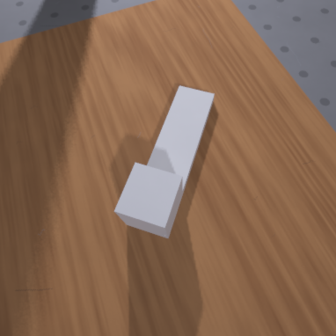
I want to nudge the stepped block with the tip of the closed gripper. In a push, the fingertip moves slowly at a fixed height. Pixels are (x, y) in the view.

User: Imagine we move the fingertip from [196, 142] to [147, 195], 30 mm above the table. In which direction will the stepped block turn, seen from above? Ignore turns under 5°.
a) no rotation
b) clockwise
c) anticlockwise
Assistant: b
